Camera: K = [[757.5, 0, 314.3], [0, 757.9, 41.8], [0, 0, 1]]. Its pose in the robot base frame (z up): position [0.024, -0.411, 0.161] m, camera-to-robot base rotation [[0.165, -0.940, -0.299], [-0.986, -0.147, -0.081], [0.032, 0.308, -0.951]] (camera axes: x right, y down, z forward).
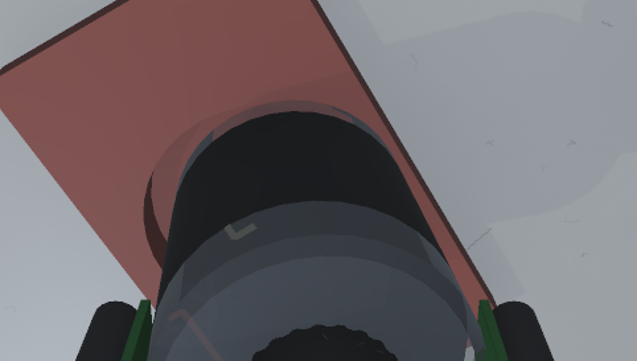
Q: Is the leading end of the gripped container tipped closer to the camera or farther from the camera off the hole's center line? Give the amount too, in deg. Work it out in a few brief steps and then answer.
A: If it were straight, the gripped container would be seen about 30° from end-on
It's seen about 27° from end-on
Its rear end leans 30 - 27 = 3° closer to the camera, so its leading end points farther from the camera
=> Farther, 3 degrees
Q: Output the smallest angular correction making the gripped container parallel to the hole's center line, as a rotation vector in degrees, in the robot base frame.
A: [-3, -4, 0]
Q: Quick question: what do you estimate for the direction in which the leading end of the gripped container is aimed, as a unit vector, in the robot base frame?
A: [-0.07, 0.06, -1.00]
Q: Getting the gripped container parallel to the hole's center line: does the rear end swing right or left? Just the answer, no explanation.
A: Left
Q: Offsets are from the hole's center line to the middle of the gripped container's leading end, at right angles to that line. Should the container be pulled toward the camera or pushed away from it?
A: pushed
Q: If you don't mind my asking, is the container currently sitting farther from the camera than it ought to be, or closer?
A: closer
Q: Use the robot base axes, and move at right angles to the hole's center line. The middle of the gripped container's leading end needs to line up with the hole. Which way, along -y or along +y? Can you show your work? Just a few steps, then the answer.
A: Move right ≈ -5.1 mm, along [0.13, -0.99, 0.00]
Move farther from the camera ≈ 6.8 mm, along [-0.99, -0.13, 0.00]
y: -5.1 × -0.99 + 6.8 × -0.13 = 4.2 mm
=> +y
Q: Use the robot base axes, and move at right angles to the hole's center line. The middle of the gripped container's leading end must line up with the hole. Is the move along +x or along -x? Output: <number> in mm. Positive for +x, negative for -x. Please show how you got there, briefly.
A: Move right ≈ -5.1 mm, along [0.13, -0.99, 0.00]
Move farther from the camera ≈ 6.8 mm, along [-0.99, -0.13, 0.00]
x: -5.1 × 0.13 + 6.8 × -0.99 = -7.4 mm
=> -7.4
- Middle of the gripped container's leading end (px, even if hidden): (290, 205)
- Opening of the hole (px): (266, 218)
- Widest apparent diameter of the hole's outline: 244 px
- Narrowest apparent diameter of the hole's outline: 214 px
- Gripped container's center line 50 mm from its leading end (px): (313, 357)
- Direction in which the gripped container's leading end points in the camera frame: [-0.10, -0.25, 0.96]
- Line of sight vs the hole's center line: 31 degrees
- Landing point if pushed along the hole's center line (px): (290, 191)
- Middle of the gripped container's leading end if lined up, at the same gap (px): (265, 232)
